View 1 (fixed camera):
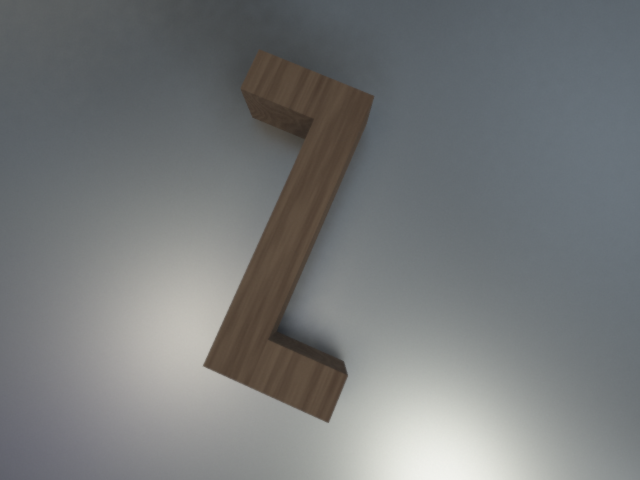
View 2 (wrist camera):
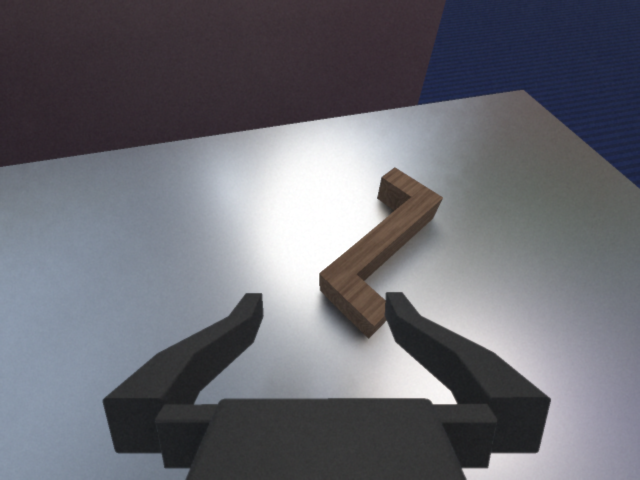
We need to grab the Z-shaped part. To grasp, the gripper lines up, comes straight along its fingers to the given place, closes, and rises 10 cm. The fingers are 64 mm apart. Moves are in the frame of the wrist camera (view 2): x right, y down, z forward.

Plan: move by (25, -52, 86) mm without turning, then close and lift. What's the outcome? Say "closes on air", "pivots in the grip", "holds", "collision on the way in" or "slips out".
closes on air
